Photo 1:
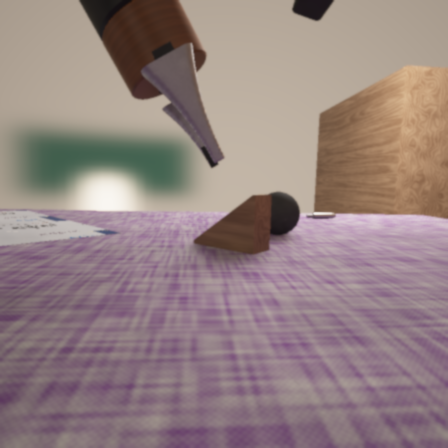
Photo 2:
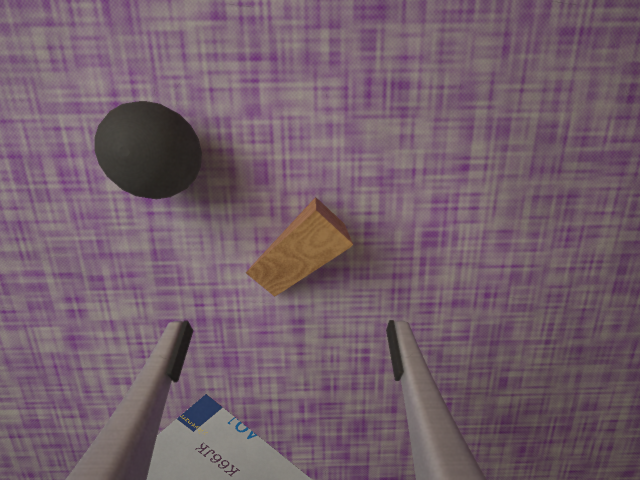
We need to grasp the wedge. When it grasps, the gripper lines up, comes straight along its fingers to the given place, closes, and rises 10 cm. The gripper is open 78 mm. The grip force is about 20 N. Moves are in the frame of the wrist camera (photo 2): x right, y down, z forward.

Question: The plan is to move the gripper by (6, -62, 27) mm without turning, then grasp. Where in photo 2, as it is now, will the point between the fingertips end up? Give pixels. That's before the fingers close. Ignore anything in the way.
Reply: (307, 181)

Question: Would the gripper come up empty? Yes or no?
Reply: Yes

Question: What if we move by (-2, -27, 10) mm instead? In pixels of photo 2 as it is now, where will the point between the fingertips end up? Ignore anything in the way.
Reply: (287, 255)
